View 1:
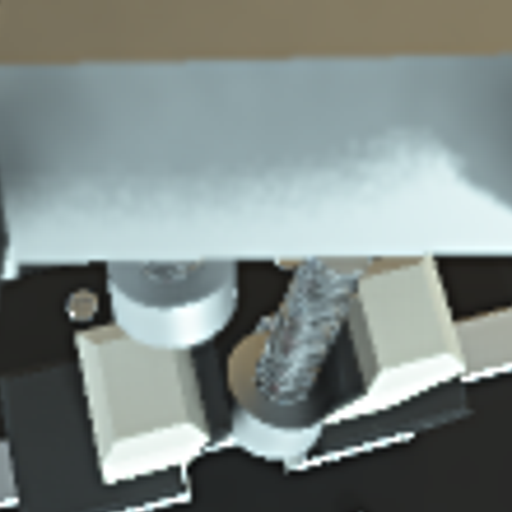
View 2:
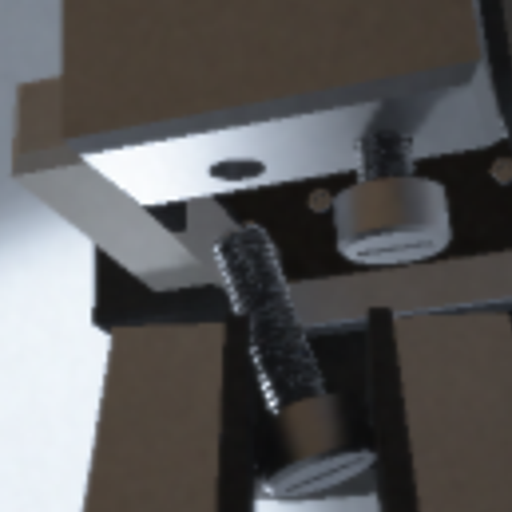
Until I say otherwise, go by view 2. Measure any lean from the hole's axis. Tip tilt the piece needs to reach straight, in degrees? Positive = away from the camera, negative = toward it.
-8°

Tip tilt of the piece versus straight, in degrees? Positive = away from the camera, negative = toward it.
+8°

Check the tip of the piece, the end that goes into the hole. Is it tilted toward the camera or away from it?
Away from it

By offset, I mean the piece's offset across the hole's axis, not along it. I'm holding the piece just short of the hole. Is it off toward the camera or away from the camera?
It's off toward the camera.

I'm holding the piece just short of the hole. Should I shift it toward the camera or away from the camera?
I should shift it away from the camera.

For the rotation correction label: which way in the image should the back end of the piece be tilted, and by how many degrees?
Left, 15°
